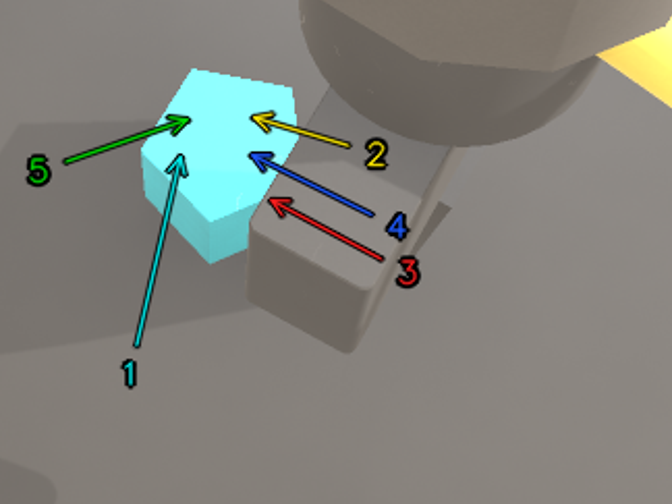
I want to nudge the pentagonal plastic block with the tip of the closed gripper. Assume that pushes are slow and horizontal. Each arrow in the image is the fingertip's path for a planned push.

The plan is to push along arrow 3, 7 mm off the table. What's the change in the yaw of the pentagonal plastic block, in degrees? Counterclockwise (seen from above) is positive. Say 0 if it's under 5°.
0
